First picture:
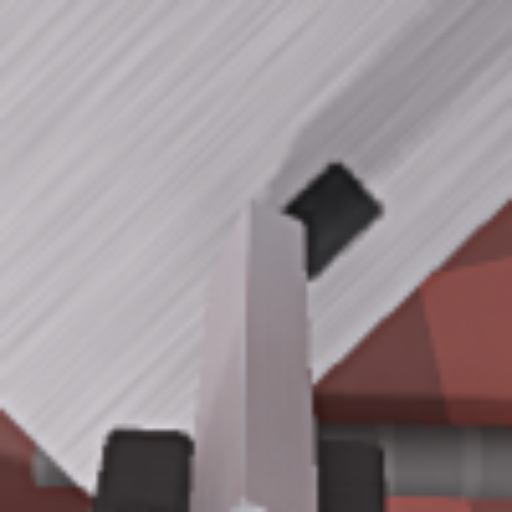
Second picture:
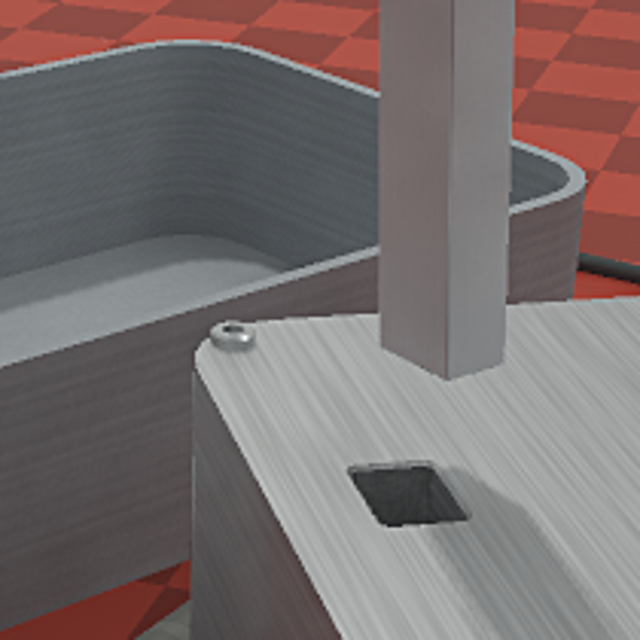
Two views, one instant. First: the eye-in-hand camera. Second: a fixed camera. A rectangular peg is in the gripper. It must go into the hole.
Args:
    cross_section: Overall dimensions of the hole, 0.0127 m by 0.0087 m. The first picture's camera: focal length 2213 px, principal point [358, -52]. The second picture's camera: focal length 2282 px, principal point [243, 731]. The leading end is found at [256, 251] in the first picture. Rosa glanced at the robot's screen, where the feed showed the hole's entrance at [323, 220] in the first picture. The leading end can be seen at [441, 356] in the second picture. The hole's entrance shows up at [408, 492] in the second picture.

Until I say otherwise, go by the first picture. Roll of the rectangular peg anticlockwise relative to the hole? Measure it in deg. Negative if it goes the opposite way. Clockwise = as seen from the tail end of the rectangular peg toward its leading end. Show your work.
Across its leading end, its midline runs from [228, 238] to [283, 264]
Matched to the hole, that would run from [234, 230] to [277, 272]
So it's rolled about 19° anticlockwise
So: 19
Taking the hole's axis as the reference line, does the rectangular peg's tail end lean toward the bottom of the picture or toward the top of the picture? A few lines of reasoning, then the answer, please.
Leading end at [256, 251]
50 mm back along its center line: [252, 398]
If it were straight, that would be at [247, 366]
The difference has a component of 32.3 px toward the bottom of the picture
At about 10.24 px/mm, that's 32.3 / 10.24 = 3.2 mm
Its tail end leans asin(3.2 / 50) = 4° that way, so its leading end points toward the top of the picture
So: Down
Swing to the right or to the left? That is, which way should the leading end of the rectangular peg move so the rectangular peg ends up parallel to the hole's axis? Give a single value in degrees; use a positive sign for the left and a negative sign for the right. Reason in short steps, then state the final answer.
Leading end at [256, 251]
50 mm back along its center line: [252, 398]
If it were straight, that would be at [247, 366]
The difference has a component of 5.3 px to the right
At about 10.46 px/mm, that's 5.3 / 10.46 = 0.5 mm
Its tail end leans asin(0.5 / 50) = 1° that way, so its leading end points to the left
So: -1
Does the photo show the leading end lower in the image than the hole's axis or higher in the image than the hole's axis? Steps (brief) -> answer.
Leading end at [256, 251], hole at [323, 220]
Gap along the axis ≈ 11.0 mm
Pushed straight in, it lands at [257, 231]
Its miss has a component of 10.4 px toward the bottom of the picture
Scale that way ≈ 8.01 px/mm
Offset = 10.4 / 8.01 = 1.3 mm
So: Lower
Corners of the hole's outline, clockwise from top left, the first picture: [261, 230], [336, 159], [385, 210], [311, 281]
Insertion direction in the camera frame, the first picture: [-0.03, -0.08, 1.00]
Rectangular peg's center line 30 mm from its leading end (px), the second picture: [446, 47]
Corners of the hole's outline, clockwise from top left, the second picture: [347, 467], [431, 461], [471, 518], [383, 525]
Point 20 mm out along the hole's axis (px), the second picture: [422, 299]
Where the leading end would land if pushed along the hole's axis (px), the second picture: [433, 459]
